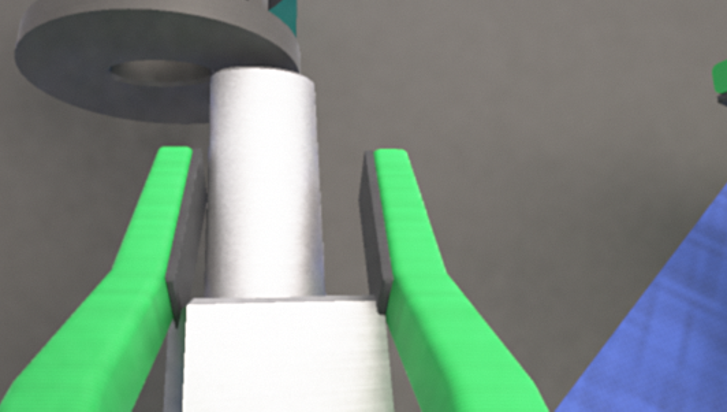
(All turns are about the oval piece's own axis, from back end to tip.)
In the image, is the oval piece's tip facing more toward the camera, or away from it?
away
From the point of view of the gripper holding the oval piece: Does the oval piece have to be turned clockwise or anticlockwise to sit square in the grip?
anticlockwise
